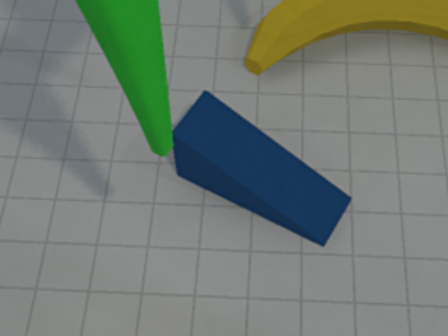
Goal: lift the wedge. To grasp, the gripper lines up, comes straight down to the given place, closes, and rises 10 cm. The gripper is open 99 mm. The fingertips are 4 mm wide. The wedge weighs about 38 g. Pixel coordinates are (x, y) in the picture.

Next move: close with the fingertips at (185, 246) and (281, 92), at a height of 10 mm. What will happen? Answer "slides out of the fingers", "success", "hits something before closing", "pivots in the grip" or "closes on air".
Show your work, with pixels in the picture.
Way in: clear.
The fingers overlap it by 15 mm from their tips.
Width at the pads: 28 mm
Once gripped, the pads press on it head-on.
Weight: about 38 g
Center of mass: (243, 165), 3 mm horizontally from the middle of where it's gripped
The pads can hold that.
Answer: success
